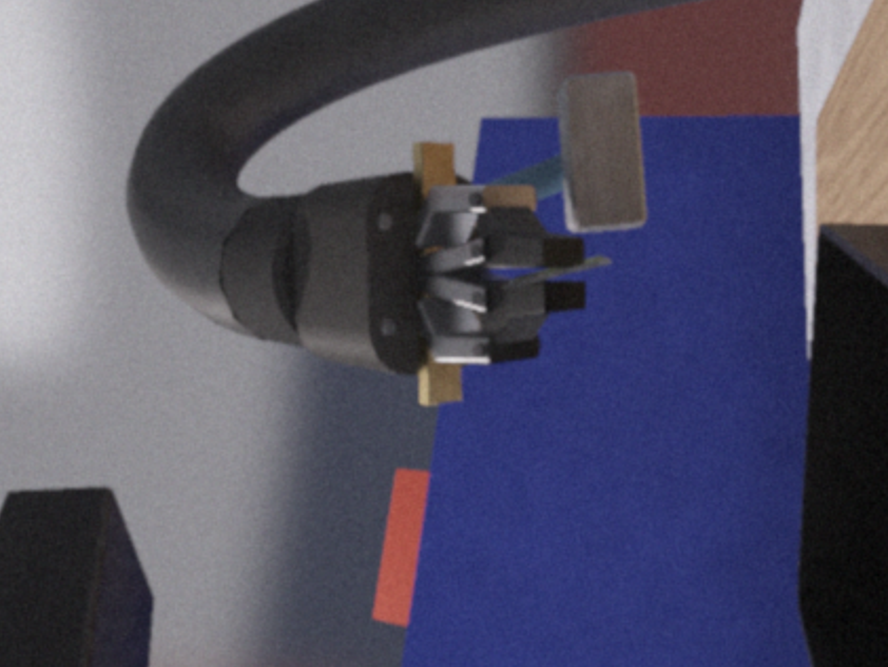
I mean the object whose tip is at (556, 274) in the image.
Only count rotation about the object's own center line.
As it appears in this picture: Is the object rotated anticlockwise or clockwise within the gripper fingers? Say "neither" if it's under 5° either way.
anticlockwise
